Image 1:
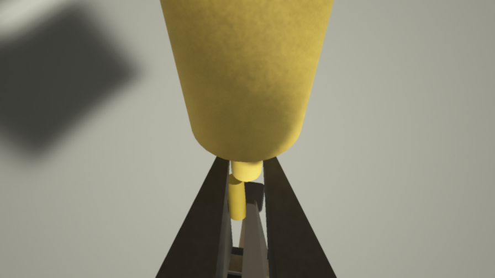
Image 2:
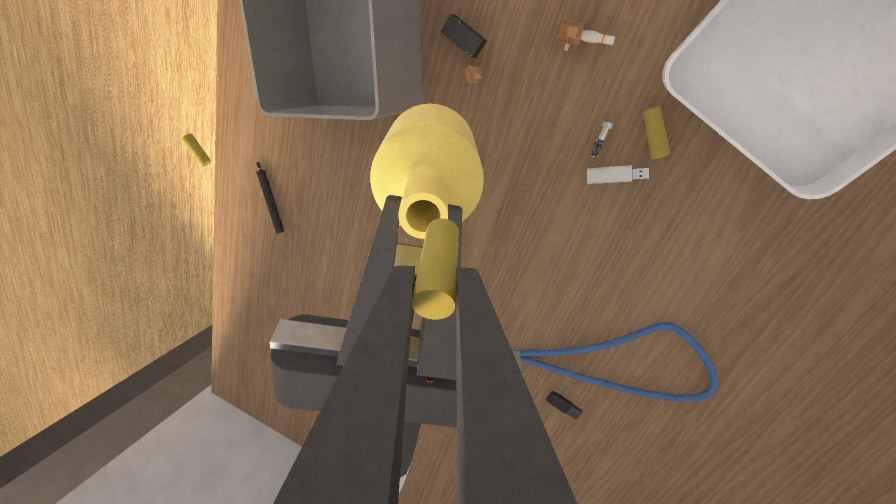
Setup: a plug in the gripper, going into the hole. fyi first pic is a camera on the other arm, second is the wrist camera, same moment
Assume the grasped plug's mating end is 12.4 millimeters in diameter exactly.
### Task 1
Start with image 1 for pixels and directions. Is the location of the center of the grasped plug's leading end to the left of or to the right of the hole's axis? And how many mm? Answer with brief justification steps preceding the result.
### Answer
Leading end at (235,178), hole at (246,168)
Gap along the axis ≈ 12.9 mm
Pushed straight in, it lands at (234,167)
Its miss has a component of 12.0 px left
Scale that way ≈ 1.59 px/mm
Offset = 12.0 / 1.59 = 7.5 mm
Answer: 7.5 mm left
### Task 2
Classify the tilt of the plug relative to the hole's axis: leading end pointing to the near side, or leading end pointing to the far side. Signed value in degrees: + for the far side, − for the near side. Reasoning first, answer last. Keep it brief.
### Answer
Leading end at (235,178)
30 mm back along its center line: (237,208)
If it were straight, that would be at (236,199)
The difference has a component of 9.6 px to the near side
At about 1.23 px/mm, that's 9.6 / 1.23 = 7.8 mm
Its back end leans asin(7.8 / 30) = 15° that way, so its leading end points to the far side
Answer: +15
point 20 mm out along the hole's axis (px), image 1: (246,184)
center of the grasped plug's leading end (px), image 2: (442,231)
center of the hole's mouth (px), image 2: (423,216)
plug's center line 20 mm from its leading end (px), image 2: (437,269)
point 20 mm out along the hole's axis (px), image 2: (420,238)
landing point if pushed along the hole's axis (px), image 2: (442,218)
